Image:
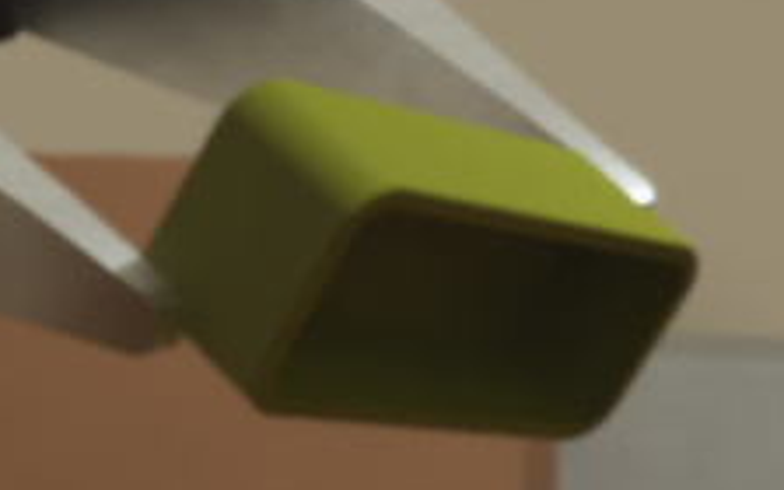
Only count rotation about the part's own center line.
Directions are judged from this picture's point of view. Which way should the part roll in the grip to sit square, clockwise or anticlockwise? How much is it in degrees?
19° anticlockwise
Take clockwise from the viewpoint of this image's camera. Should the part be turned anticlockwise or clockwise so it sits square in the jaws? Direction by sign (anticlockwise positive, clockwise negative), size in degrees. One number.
19
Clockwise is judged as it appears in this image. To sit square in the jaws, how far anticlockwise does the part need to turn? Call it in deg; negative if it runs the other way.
19
